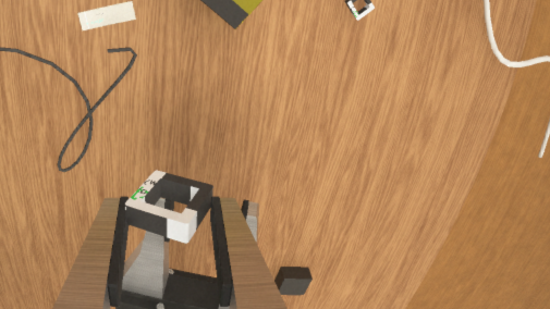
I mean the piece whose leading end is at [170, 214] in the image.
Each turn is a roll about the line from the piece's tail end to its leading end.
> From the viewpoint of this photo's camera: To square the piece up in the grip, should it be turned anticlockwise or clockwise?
Anticlockwise
